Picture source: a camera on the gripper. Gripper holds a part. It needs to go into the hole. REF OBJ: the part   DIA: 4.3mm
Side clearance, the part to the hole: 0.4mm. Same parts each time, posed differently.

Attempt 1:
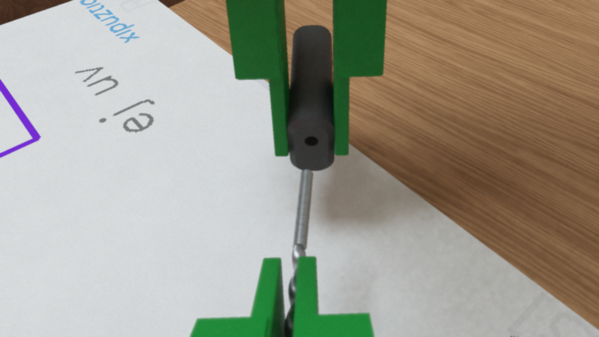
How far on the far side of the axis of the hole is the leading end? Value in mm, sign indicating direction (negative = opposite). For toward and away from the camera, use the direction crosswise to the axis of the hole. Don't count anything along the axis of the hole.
-0.3
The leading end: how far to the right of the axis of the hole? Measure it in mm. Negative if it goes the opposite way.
-1.4
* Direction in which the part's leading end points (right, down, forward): [0.09, -0.77, 0.63]

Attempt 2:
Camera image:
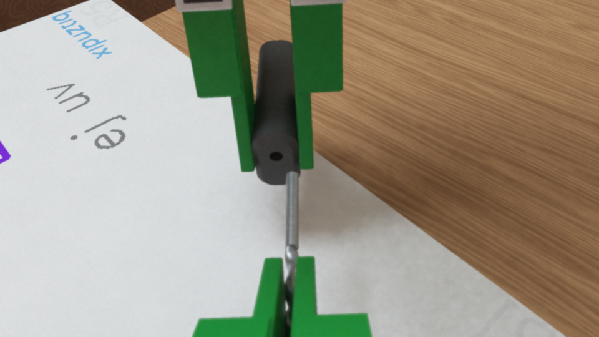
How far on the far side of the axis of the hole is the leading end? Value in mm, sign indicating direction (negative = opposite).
-3.9
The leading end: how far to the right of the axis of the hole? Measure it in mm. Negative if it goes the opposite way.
5.9
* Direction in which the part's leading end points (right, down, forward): [0.00, -0.75, 0.66]

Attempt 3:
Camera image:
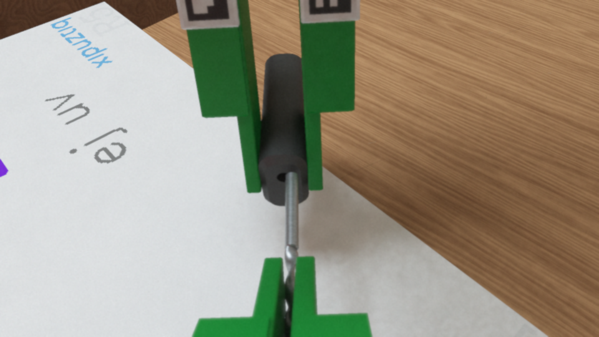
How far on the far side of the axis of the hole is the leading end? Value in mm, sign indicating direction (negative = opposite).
-2.9
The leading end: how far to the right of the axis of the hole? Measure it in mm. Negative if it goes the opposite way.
2.8
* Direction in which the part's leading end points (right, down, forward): [-0.01, -0.75, 0.66]

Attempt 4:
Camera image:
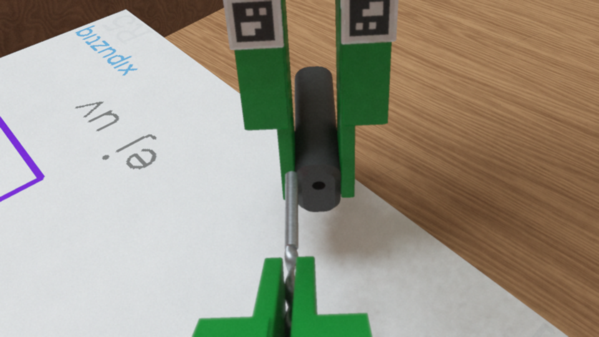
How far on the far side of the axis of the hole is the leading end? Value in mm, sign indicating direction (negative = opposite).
-13.8
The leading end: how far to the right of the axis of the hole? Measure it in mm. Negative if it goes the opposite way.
-9.6
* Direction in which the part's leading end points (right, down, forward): [-0.01, -0.76, 0.66]

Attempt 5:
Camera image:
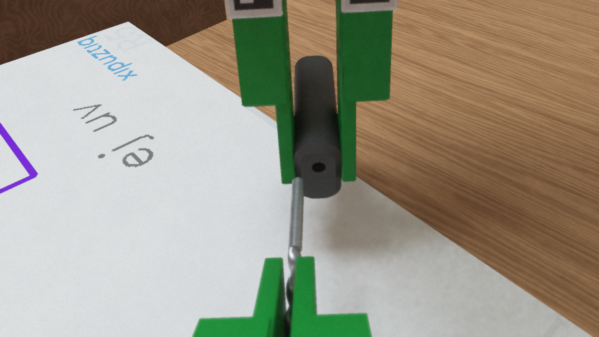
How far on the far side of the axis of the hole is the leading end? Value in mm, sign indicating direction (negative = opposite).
-0.3
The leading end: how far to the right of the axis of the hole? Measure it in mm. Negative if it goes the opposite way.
-7.3
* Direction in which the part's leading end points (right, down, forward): [0.03, -0.70, 0.71]

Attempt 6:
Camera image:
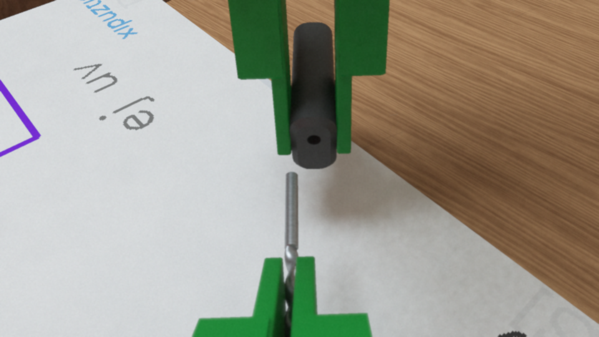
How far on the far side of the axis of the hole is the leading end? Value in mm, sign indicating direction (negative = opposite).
0.8
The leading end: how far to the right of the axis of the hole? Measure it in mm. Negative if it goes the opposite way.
-7.7
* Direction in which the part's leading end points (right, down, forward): [-0.01, -0.75, 0.66]

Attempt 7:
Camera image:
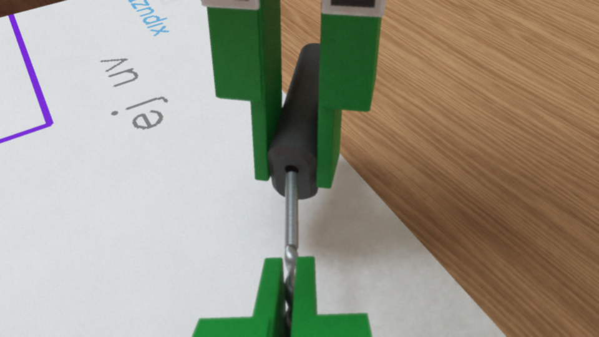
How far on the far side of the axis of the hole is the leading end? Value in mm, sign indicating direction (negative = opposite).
1.7
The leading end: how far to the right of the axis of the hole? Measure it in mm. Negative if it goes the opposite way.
0.5
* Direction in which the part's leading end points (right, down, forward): [-0.01, -0.75, 0.66]

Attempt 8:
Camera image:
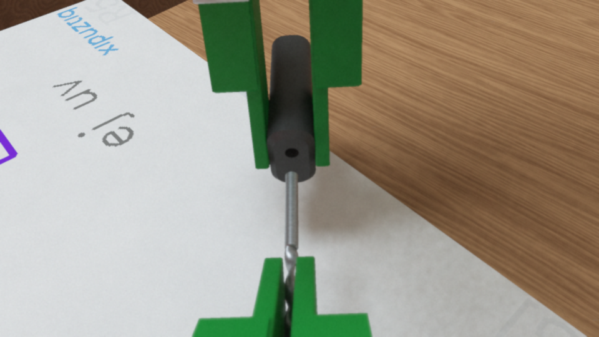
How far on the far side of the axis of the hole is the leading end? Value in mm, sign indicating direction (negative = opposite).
0.0
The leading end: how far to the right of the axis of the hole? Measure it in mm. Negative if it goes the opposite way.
0.0
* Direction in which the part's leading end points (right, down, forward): [-0.01, -0.75, 0.66]
